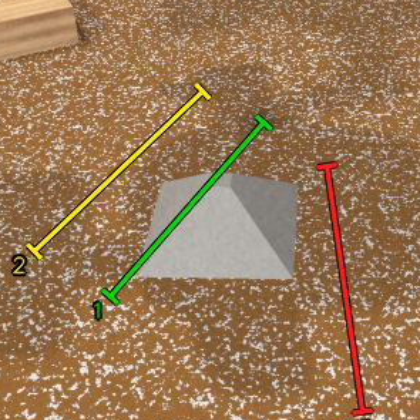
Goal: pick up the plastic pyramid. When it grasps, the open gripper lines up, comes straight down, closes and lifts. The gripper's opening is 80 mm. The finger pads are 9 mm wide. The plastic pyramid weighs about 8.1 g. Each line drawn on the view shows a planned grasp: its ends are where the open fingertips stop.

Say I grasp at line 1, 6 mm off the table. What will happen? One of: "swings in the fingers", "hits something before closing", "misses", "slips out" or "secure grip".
slips out
